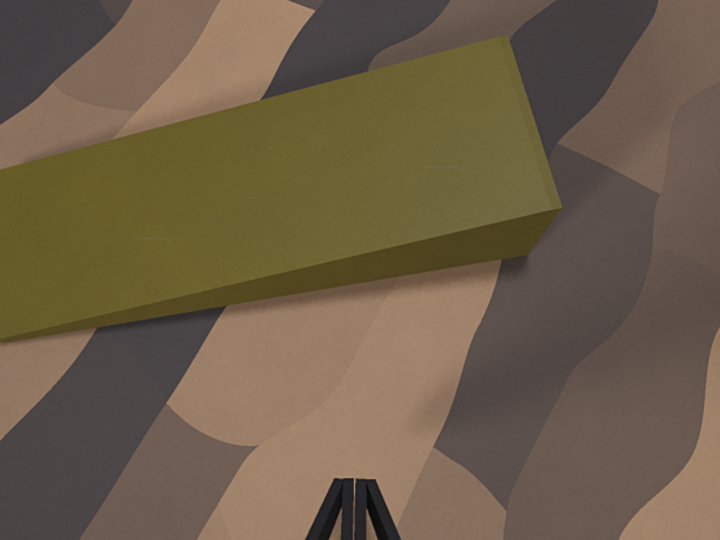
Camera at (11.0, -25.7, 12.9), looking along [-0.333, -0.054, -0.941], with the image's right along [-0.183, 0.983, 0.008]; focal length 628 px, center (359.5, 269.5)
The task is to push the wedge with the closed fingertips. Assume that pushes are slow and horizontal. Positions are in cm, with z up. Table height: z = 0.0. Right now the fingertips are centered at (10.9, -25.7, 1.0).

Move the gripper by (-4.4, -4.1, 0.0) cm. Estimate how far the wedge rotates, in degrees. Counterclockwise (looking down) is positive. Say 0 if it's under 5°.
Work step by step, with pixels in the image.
The push goes from (354, 489) to (199, 226).
In the image, it goes mostly up.
The center of mass is at (324, 187).
The push's line passes left of the center of mass.
Pushing up, left of the center of mass, turns it clockwise.
Answer: -18

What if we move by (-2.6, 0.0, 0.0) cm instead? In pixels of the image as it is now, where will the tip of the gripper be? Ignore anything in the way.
(379, 349)

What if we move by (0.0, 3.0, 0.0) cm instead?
(520, 522)
